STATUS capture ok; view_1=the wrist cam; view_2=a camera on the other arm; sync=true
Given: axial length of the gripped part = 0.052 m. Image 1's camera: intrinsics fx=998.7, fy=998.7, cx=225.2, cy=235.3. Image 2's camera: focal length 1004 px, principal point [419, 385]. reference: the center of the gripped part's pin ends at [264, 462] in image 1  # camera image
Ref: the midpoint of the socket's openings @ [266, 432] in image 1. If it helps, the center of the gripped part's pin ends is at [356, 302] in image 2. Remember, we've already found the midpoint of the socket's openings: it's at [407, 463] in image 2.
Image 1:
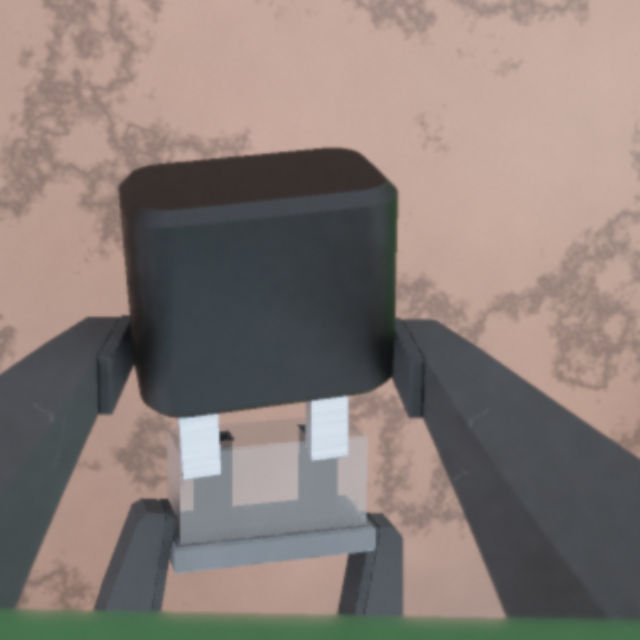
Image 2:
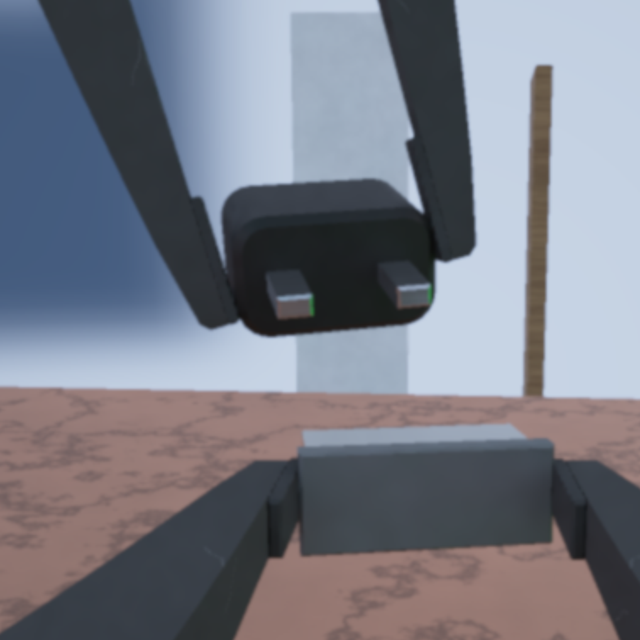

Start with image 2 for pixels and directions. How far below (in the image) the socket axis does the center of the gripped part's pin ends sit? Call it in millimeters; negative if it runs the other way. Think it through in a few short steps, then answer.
Tip at [356, 302], socket at [407, 463]
Gap along the axis ≈ 5.8 mm
Pushed straight in, it lands at [359, 304]
Its miss has a component of 160.1 px up in the image
Scale that way ≈ 5.52 px/mm
Offset = 160.1 / 5.52 = 29.0 mm
So: -29.0
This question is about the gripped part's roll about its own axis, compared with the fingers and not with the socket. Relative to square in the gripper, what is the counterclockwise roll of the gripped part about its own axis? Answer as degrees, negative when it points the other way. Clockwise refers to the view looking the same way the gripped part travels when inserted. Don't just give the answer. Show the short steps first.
Across its tip, its midline runs from [278, 308] to [431, 295]
Square in the fingers, that would run from [280, 324] to [429, 279]
So it's rolled about 12° counterclockwise
So: 12
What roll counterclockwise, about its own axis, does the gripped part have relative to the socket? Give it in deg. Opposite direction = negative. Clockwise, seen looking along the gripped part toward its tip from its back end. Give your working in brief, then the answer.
Across its tip, its midline runs from [278, 308] to [431, 295]
Matched to the socket, that would run from [277, 304] to [431, 299]
So it's rolled about 3° clockwise
So: -3
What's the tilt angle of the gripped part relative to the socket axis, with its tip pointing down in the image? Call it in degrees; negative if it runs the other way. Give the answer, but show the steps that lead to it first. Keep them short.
Tip at [356, 302]
50 mm back along its center line: [313, 236]
If it were straight, that would be at [334, 283]
The difference has a component of 47.6 px up in the image
At about 4.43 px/mm, that's 47.6 / 4.43 = 10.7 mm
Its back end leans asin(10.7 / 50) = 12° that way, so its tip points down in the image
So: 12
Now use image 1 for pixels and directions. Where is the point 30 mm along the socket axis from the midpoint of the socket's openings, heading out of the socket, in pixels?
[267, 286]
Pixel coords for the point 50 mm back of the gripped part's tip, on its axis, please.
[255, 186]
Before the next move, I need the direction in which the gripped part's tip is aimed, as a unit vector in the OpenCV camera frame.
[0.04, 0.92, 0.38]
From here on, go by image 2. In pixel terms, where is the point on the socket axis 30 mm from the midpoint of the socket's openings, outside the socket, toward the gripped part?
[386, 429]
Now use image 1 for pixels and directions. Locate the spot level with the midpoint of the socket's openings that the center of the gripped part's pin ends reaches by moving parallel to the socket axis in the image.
[264, 494]
